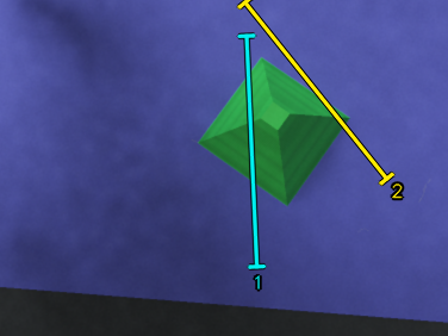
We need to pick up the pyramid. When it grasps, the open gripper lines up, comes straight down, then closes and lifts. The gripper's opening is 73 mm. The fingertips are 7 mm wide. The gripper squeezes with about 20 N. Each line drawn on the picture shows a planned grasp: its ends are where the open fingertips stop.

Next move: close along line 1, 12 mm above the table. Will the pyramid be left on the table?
Yes
